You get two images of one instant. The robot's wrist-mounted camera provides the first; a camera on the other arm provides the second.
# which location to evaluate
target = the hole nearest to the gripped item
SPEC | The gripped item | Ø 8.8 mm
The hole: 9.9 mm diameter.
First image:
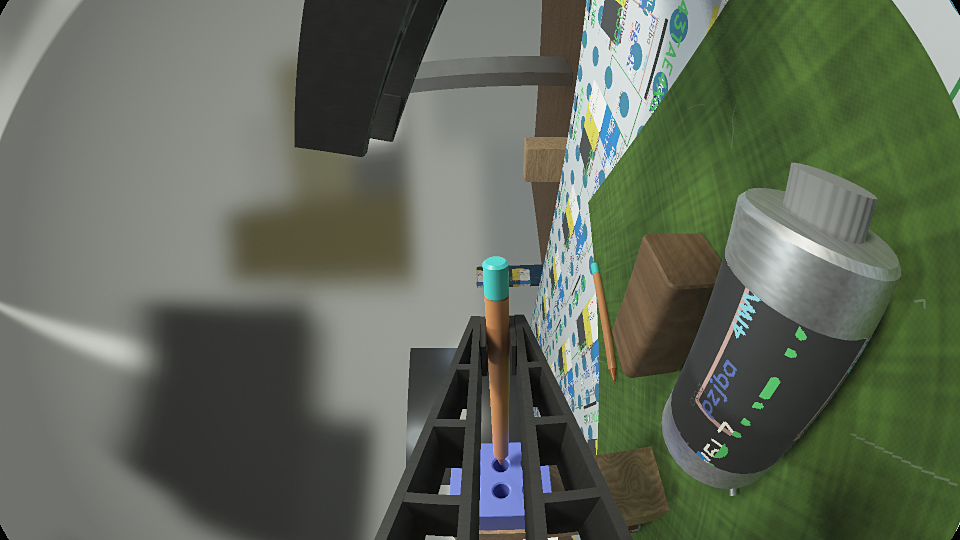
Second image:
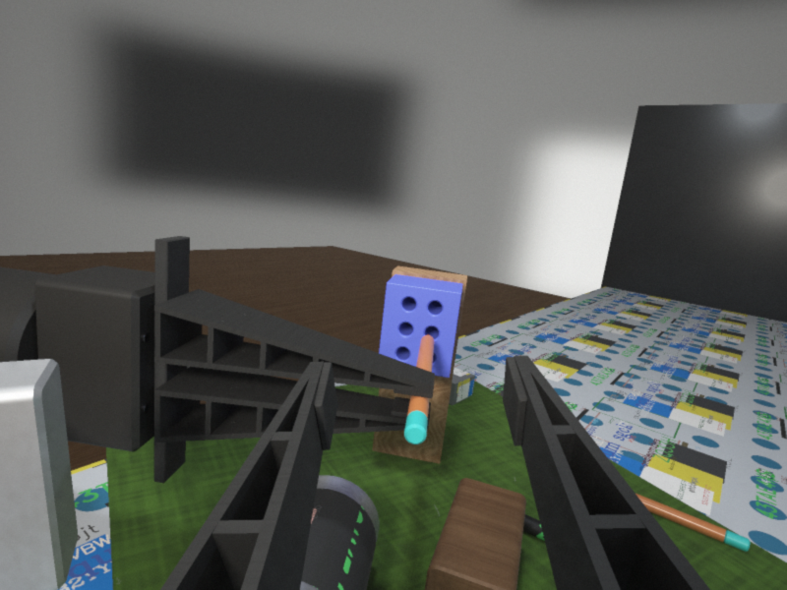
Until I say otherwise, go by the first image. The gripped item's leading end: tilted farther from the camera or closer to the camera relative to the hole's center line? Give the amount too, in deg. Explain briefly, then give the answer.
Leading end at [501, 464]
50 mm back along its center line: [500, 420]
If it were straight, that would be at [500, 424]
The difference has a component of 4.7 px farther from the camera
At about 1.67 px/mm, that's 4.7 / 1.67 = 2.8 mm
Its tail end leans asin(2.8 / 50) = 3° that way, so its leading end points closer to the camera
So: 3° closer
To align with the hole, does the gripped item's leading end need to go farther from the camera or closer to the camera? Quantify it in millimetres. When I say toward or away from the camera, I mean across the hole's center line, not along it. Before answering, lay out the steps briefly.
The first image: leading end at [501, 464], hole at [501, 464]
The second image: leading end at [428, 335], hole at [431, 333]
Let g be the gap along the axis, d the offset away from the first image's camera, and s the offset to the right in the first image
s ≈ 0.1 mm
In the first image it looks 0.0 mm out along the axis: 0.41 g + 0.91 d = 0.0
In the second image it looks -1.8 mm across the axis (right is positive): 0.99 d + 0.16 s = -1.8
Solving: g = 4.1 mm, d = -1.8 mm
So: 1.8 mm farther
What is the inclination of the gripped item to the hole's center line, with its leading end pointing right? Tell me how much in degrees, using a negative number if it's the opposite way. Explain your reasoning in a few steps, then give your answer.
Leading end at [501, 464]
50 mm back along its center line: [500, 420]
If it were straight, that would be at [500, 424]
The difference has a component of 0.1 px left
At about 2.02 px/mm, that's 0.1 / 2.02 = 0.0 mm
Its tail end leans asin(0.0 / 50) = 0° that way
So: 0
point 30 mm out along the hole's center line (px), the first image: [500, 443]
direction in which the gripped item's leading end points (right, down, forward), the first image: [0.06, 0.87, 0.49]
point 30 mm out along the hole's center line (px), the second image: [427, 346]
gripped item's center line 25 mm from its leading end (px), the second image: [426, 346]
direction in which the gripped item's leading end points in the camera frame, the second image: [0.11, -0.20, 0.97]
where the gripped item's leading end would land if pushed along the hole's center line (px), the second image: [428, 333]
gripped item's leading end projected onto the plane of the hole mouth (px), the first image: [501, 467]
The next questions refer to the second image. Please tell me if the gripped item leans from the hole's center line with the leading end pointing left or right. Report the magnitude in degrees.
3° left
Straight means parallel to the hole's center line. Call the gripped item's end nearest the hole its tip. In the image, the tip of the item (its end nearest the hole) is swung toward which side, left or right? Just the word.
left
